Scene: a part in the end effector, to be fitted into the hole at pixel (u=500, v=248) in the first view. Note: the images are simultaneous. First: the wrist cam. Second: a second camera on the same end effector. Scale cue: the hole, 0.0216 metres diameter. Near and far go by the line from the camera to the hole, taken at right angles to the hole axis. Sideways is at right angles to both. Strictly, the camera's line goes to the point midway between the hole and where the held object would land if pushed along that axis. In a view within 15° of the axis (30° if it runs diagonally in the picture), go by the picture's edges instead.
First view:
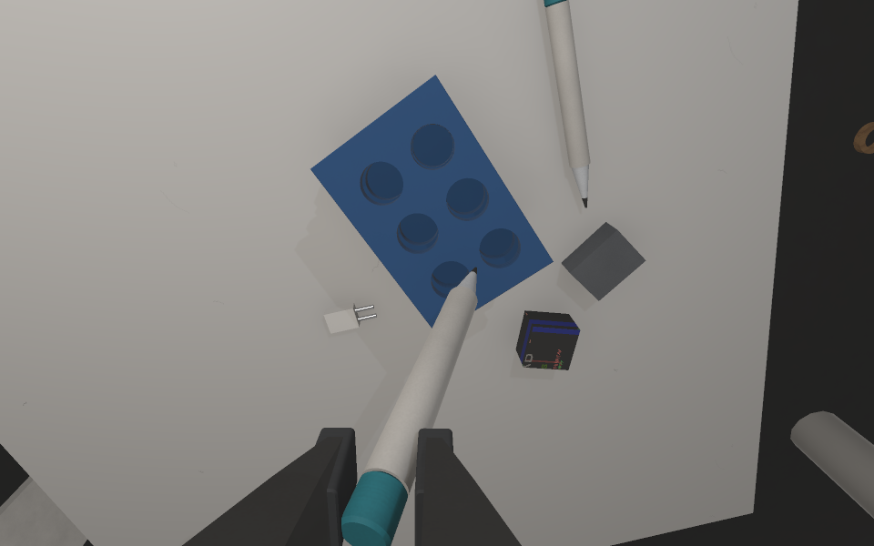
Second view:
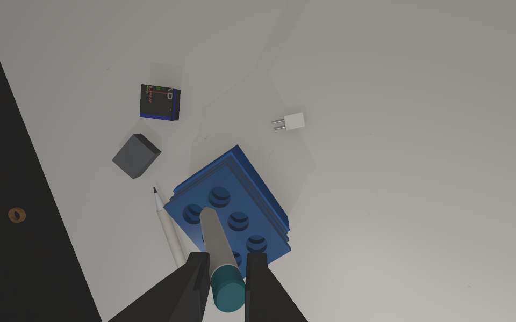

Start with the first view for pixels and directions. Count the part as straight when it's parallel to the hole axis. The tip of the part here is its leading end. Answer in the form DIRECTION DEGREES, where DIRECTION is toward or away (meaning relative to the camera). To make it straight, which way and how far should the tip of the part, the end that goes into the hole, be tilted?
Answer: away 3
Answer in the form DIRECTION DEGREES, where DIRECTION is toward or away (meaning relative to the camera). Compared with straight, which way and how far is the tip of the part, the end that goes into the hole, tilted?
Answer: toward 3
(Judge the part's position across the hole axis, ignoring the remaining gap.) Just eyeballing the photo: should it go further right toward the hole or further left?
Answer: It should go further right.
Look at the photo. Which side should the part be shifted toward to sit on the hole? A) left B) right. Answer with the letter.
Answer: B
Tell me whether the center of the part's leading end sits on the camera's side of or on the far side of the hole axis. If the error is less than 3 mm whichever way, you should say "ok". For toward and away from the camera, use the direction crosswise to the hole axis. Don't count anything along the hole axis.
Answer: Far side
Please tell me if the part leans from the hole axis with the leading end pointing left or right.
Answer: Right
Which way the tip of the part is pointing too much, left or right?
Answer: It points too much to the right.
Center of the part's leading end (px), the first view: [475, 268]
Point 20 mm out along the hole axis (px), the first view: [506, 259]
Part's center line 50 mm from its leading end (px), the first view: [453, 321]
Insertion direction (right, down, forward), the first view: [0.00, -0.32, 0.95]
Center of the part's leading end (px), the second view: [205, 206]
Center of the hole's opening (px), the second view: [193, 214]
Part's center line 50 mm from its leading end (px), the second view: [210, 223]
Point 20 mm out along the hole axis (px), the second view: [187, 224]
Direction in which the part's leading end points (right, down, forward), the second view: [-0.27, -0.08, 0.96]
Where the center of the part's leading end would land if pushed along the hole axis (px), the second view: [206, 205]
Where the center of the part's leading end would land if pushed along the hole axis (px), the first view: [475, 266]
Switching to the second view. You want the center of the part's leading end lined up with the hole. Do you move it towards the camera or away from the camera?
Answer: Away
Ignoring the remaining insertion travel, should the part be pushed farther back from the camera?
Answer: Yes.
